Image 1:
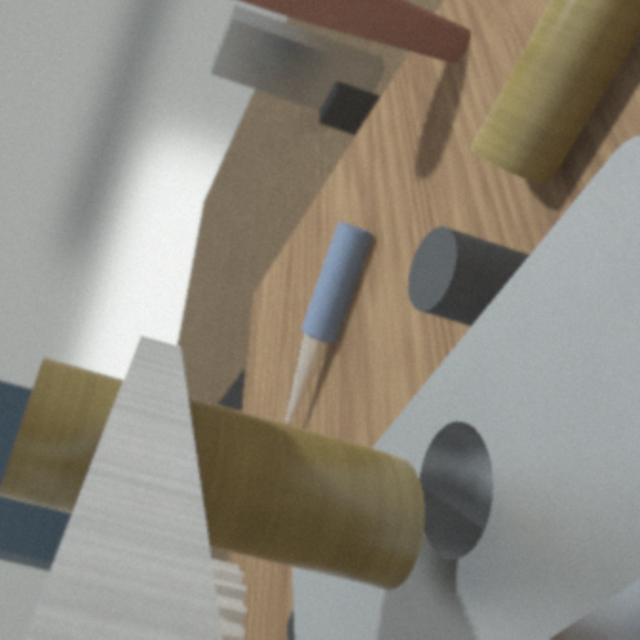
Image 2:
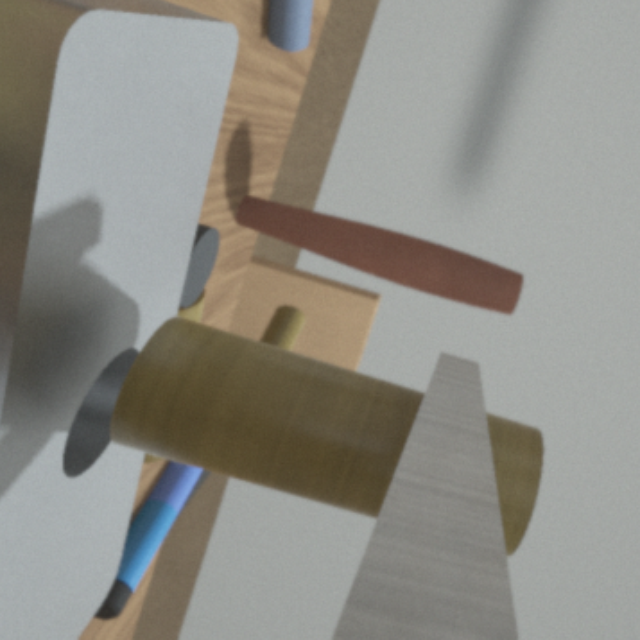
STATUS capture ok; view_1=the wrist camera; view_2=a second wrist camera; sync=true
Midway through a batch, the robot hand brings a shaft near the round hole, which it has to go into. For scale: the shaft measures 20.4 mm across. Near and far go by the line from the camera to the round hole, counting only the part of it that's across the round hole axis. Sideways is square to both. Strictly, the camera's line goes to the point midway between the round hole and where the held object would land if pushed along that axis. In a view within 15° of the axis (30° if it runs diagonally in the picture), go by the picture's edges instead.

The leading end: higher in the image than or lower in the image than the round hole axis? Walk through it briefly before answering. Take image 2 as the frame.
Leading end at [150, 378], round hole at [105, 410]
Gap along the axis ≈ 6.5 mm
Pushed straight in, it lands at [108, 366]
Its miss has a component of 44.0 px toward the top of the picture
Scale that way ≈ 6.96 px/mm
Offset = 44.0 / 6.96 = 6.3 mm
Final answer: Higher

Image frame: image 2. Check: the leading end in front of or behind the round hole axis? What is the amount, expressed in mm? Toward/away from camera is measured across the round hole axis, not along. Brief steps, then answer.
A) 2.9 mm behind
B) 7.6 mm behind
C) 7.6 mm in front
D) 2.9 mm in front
Image 2: leading end at [150, 378], round hole at [105, 410]
Image 1: leading end at [390, 519], round hole at [452, 487]
Let g be the gap along the axis, d the offset away from image 2's camera, and s the offset downward in image 2
s ≈ -6.3 mm
In image 2 it looks 3.7 mm out along the axis: 0.95 g + 0.32 d + 0.01 s = 3.7
In image 1 it looks 7.6 mm across the axis (down is positive): -1.0 d = 7.6
Solving: g = 6.5 mm, d = -7.6 mm
Final answer: C

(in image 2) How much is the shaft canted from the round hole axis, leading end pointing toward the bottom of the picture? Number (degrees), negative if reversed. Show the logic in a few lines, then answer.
Leading end at [150, 378]
50 mm back along its center line: [451, 468]
If it were straight, that would be at [453, 461]
The difference has a component of 7.1 px toward the bottom of the picture
At about 6.49 px/mm, that's 7.1 / 6.49 = 1.1 mm
Its tail end leans asin(1.1 / 50) = 1° that way, so its leading end points toward the top of the picture
Final answer: -1
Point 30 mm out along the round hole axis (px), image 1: [280, 440]
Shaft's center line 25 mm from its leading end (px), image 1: [250, 483]
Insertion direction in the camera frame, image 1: [0.95, 0.30, 0.13]
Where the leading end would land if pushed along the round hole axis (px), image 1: [425, 529]
